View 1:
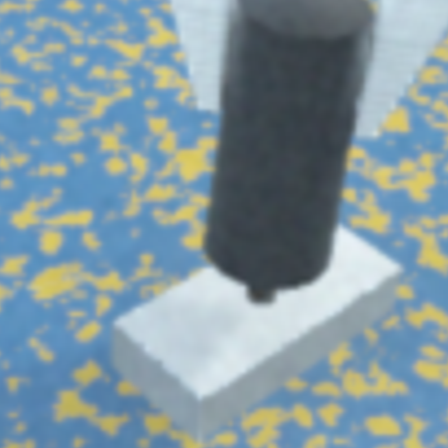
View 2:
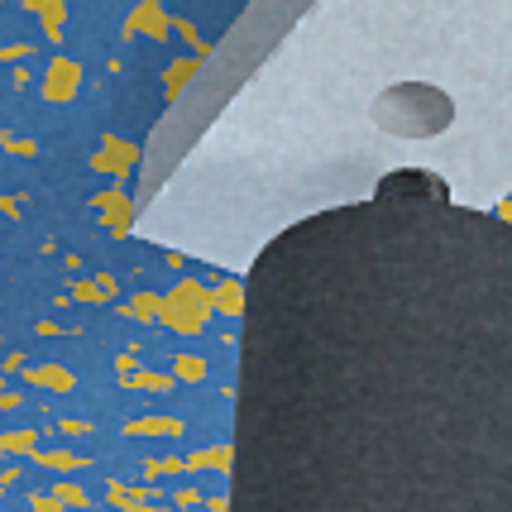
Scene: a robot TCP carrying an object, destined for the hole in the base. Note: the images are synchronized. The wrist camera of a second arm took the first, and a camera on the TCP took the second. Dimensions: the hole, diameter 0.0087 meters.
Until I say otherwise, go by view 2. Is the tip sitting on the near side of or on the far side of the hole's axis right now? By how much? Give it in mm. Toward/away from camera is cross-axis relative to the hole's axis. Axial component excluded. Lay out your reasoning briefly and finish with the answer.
View 2: tip at (412, 190), hole at (412, 111)
View 1: tip at (260, 291), hole at (261, 294)
Let g be the gap along the axis, d the offset away from view 2's camera, and s the offset to the right in view 2
s ≈ 0.6 mm
In view 2 it looks 8.2 mm out along the axis: 0.72 g + 0.69 d = 8.2
In view 1 it looks 0.7 mm out along the axis: 0.74 g - 0.67 d - 0.09 s = 0.7
Solving: g = 6.1 mm, d = 5.6 mm
Answer: far side, 5.6 mm
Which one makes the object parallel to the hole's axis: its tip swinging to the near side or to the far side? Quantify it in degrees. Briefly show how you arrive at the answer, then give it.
Tip at (412, 190)
30 mm back along its center line: (398, 439)
If it were straight, that would be at (397, 439)
The difference has a component of 0.5 px to the near side
At about 5.52 px/mm, that's 0.5 / 5.52 = 0.1 mm
Its rear end leans asin(0.1 / 30) = 0° that way
Answer: 0 degrees
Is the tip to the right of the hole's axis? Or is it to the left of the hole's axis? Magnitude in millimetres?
right, 0.6 mm
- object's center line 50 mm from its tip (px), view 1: (286, 123)
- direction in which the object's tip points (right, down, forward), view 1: [-0.10, 0.77, 0.63]
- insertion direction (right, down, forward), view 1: [-0.09, 0.77, 0.64]
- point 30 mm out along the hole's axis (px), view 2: (395, 350)
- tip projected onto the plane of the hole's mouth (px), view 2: (415, 147)
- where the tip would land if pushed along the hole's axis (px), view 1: (258, 308)
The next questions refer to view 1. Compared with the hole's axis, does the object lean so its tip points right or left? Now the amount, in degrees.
0 degrees
